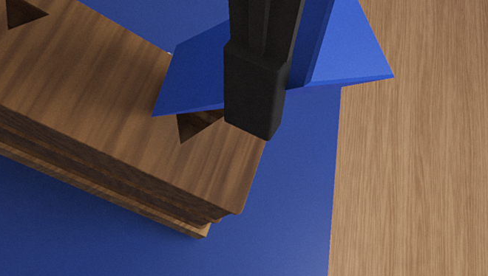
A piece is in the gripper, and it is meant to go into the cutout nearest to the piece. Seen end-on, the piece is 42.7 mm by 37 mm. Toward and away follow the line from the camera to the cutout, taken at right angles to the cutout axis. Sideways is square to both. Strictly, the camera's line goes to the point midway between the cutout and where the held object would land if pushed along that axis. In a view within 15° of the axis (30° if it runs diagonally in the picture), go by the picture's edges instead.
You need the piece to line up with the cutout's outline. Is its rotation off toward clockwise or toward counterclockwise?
It's off toward clockwise.
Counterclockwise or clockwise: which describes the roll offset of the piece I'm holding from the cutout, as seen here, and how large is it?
Clockwise, 22°.
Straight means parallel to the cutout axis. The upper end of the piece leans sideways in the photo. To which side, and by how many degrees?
Right, 15°
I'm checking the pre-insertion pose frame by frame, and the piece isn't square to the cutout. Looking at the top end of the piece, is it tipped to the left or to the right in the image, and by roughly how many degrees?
To the right, about 15°
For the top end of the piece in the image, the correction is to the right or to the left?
left
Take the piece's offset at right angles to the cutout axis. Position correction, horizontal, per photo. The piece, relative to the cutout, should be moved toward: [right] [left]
Right
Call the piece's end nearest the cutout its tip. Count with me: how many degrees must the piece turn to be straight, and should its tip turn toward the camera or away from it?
9 degrees, toward the camera.
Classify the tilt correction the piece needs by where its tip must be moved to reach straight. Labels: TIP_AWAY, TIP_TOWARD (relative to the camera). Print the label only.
TIP_TOWARD
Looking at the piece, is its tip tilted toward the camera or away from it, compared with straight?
away
